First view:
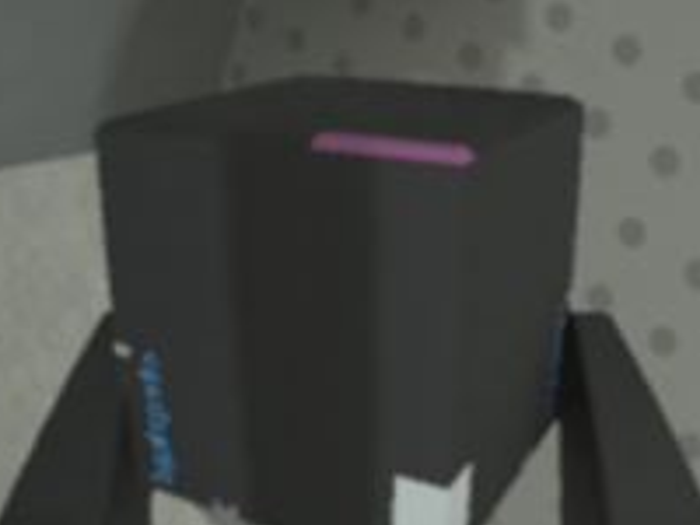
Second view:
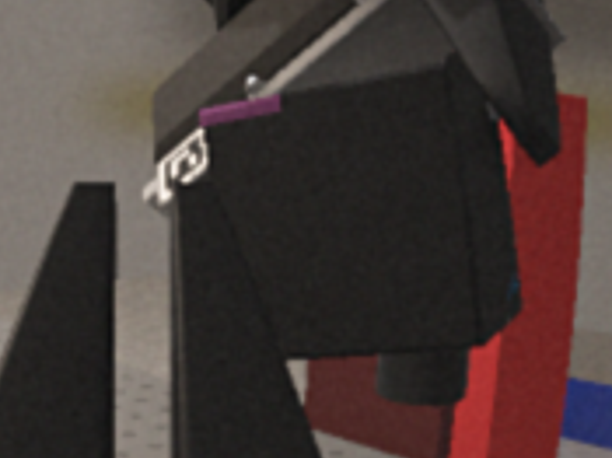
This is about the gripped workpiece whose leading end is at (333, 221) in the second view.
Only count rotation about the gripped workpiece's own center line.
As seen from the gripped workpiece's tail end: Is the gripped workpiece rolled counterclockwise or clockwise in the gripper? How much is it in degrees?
counterclockwise, 28°
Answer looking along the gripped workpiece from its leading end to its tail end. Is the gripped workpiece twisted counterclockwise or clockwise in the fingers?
clockwise
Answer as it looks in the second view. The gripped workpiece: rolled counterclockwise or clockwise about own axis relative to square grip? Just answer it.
clockwise
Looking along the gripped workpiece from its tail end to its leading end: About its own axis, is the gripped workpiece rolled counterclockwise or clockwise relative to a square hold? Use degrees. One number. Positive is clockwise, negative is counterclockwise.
-28
